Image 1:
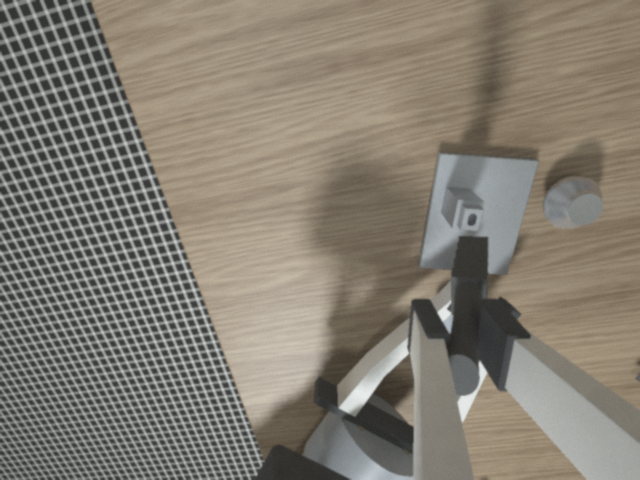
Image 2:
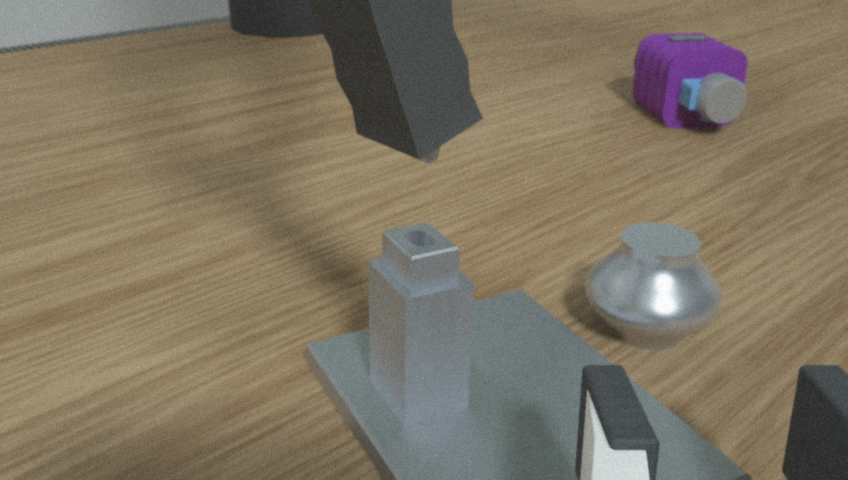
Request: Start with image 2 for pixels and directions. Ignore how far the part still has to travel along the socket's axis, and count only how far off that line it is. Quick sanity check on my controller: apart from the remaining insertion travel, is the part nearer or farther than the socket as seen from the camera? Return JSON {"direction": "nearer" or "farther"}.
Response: {"direction": "nearer"}
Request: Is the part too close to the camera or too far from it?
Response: Too close
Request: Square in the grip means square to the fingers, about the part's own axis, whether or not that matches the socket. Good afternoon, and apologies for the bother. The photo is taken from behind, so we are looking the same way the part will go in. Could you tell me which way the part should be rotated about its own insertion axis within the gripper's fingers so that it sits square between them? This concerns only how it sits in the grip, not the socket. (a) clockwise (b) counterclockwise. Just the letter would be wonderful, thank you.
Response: a
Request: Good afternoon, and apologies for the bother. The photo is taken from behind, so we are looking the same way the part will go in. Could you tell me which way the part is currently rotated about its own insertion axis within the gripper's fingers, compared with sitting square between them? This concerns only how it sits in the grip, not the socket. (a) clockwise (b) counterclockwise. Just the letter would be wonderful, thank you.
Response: b
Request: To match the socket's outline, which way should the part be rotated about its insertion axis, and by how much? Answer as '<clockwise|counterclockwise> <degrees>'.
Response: clockwise 10
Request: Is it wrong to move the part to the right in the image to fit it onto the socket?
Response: Yes
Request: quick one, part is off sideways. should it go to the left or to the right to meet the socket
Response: to the left
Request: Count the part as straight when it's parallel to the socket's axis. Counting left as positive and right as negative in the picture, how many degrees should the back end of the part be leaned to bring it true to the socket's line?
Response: -16°
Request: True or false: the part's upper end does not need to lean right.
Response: false
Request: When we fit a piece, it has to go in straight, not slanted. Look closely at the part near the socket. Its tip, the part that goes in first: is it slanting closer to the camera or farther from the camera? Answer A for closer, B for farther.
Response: B
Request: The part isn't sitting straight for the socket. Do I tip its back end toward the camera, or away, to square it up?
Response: Away
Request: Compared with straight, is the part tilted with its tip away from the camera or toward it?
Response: It's tilted with its tip away from the camera.
